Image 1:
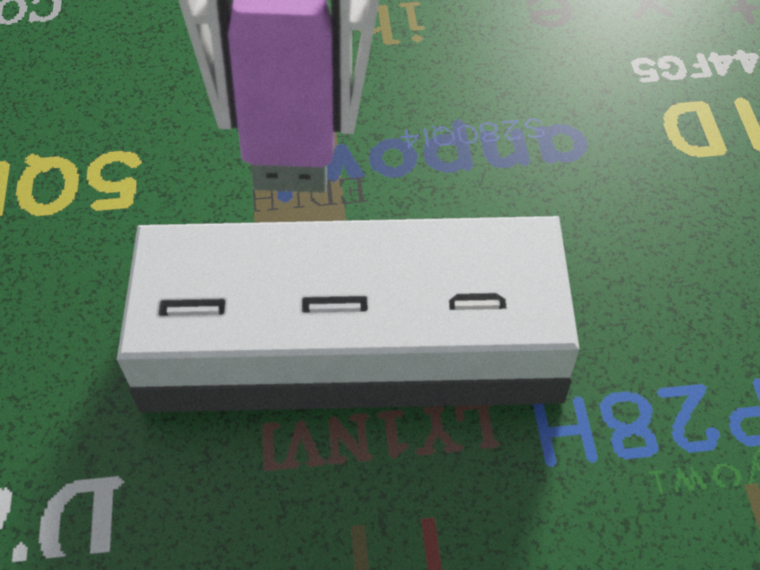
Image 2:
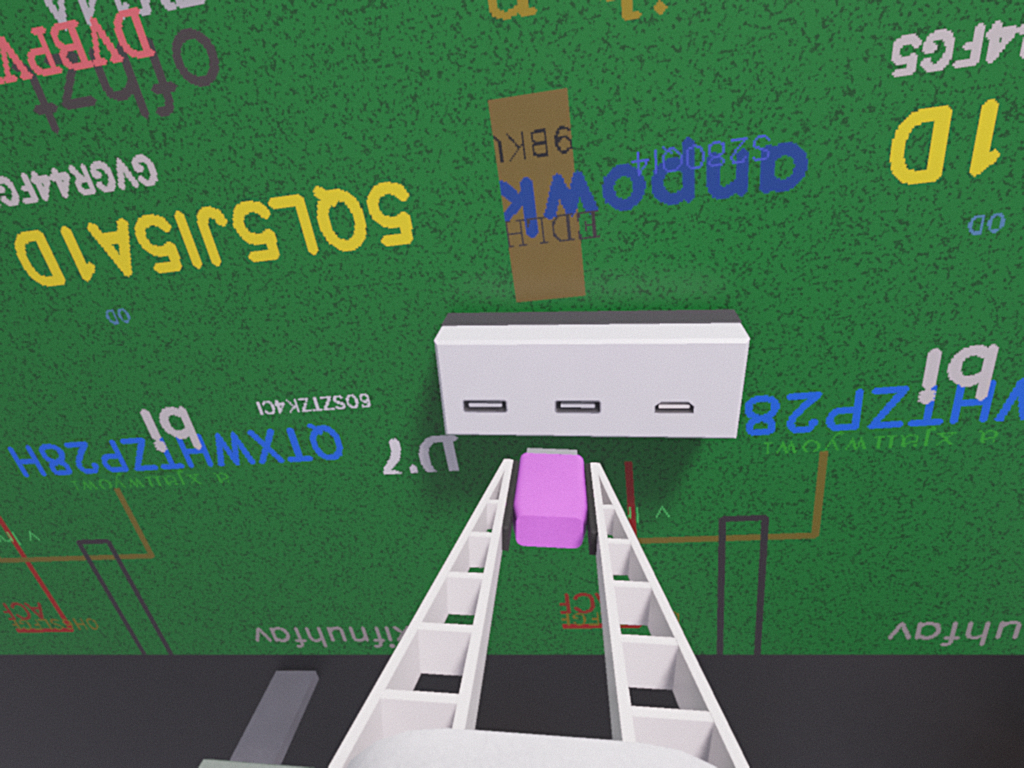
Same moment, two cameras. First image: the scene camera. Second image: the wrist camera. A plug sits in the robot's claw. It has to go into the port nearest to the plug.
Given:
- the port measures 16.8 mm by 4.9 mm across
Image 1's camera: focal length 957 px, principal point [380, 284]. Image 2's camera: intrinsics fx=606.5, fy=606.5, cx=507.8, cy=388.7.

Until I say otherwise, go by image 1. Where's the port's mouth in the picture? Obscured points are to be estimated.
[334, 304]
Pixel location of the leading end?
[290, 185]
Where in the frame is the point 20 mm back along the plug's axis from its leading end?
[285, 112]
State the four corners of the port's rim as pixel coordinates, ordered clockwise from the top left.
[301, 296], [367, 295], [368, 311], [301, 313]
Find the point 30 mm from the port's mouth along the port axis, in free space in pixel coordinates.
[327, 233]
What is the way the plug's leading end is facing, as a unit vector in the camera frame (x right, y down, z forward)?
[-0.03, 0.67, 0.74]
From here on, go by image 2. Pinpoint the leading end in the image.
[551, 454]
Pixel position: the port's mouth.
[577, 406]
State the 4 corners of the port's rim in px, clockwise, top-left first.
[555, 401], [600, 401], [599, 412], [556, 412]
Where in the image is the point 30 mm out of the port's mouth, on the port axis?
[576, 449]
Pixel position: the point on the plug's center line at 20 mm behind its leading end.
[550, 483]
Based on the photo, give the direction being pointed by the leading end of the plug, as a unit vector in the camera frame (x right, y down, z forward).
[0.08, -0.32, 0.94]
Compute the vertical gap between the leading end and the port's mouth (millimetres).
41.1
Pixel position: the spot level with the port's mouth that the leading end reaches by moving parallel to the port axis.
[557, 395]
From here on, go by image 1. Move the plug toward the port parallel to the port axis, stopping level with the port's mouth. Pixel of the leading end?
[304, 288]
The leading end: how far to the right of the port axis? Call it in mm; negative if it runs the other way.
-7.1
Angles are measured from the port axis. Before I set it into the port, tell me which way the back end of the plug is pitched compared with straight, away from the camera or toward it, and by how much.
Away from the camera by 8°
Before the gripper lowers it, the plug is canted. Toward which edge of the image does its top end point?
Right
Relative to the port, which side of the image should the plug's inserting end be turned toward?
Right
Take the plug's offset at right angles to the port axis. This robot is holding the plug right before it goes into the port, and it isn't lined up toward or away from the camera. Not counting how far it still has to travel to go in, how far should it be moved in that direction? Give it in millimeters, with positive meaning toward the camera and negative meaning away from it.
+5.8 mm
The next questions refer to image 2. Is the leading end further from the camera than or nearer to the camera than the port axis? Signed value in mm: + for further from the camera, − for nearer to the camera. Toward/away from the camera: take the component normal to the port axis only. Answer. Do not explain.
-4.5
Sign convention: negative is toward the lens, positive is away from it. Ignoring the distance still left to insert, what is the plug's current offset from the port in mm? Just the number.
-4.5
